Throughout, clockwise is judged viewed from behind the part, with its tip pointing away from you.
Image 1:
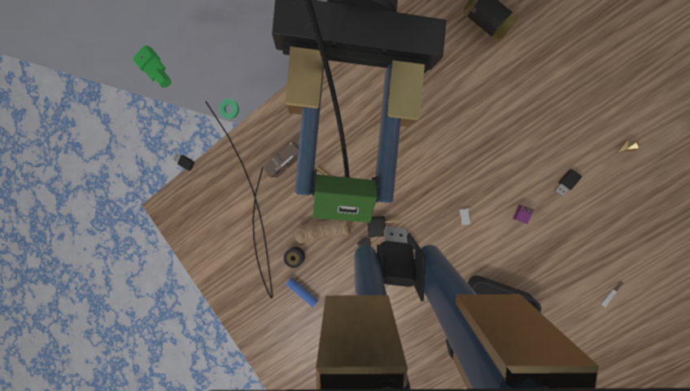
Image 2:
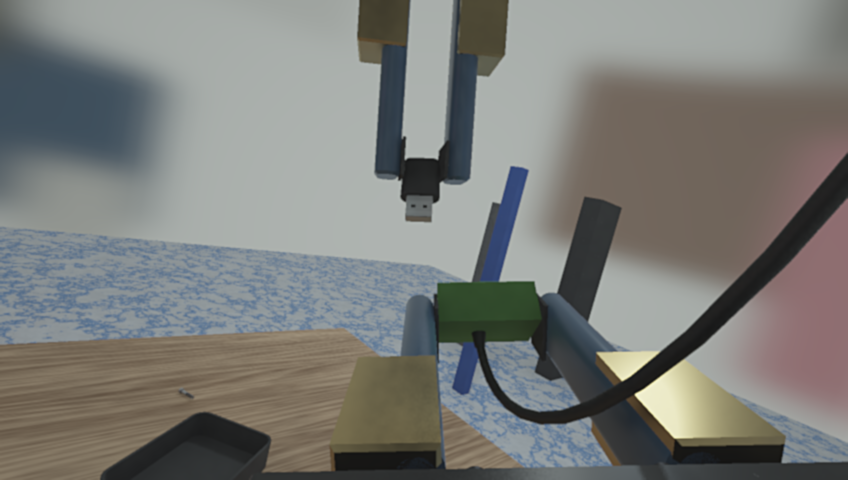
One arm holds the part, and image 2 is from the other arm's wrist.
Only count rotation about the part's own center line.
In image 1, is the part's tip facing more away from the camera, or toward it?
Away
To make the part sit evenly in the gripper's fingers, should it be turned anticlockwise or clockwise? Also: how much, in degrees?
Anticlockwise, 7.6°
